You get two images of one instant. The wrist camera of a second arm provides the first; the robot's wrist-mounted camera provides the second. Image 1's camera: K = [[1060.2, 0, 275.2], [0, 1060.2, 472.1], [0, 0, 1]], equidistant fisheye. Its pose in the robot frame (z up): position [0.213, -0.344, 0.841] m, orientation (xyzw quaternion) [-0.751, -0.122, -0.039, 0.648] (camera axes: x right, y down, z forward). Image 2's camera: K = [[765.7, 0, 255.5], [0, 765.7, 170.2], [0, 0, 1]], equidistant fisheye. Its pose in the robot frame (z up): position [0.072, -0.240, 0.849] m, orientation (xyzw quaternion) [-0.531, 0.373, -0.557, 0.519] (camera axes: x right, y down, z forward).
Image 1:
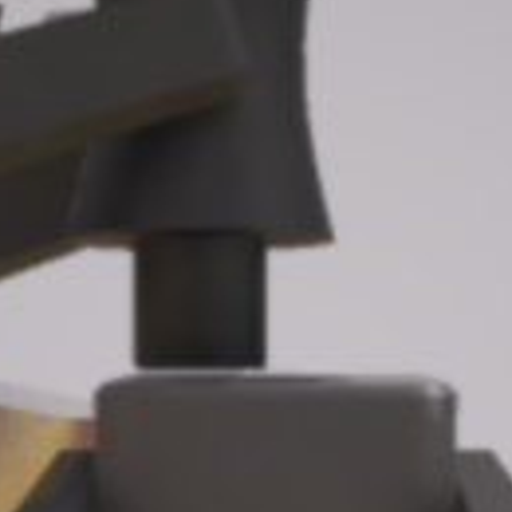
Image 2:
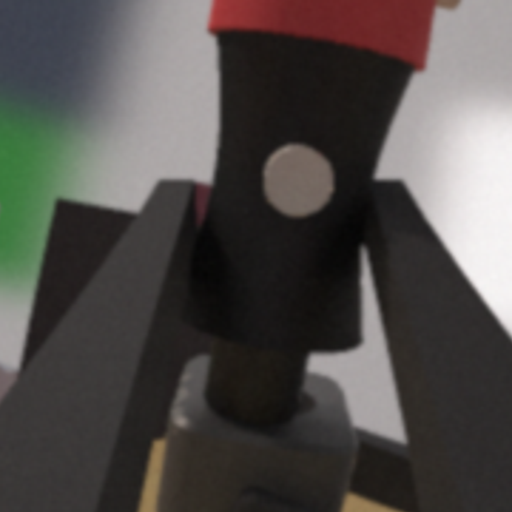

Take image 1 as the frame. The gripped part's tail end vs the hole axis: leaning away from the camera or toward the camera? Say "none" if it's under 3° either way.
none

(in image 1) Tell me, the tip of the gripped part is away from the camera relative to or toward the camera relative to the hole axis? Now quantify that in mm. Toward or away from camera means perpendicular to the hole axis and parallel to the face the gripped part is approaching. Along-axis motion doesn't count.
4.1 mm away

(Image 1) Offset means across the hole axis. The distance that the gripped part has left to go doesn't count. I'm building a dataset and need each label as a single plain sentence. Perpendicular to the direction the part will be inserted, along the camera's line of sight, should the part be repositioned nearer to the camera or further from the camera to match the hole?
It should be repositioned nearer to the camera.
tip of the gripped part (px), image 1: [200, 369]
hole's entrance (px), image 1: [281, 378]
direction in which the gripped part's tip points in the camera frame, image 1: [0.00, 0.99, 0.13]
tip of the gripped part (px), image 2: [250, 406]
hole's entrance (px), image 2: [272, 396]
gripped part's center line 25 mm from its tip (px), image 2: [279, 251]
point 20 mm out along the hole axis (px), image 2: [295, 281]
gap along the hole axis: 0.8 mm
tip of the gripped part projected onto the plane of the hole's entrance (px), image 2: [249, 411]
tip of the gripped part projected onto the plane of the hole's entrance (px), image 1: [200, 376]

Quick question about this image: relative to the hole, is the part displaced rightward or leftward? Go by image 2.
It's displaced leftward.

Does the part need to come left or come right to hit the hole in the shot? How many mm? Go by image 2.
Right, 3.2 mm
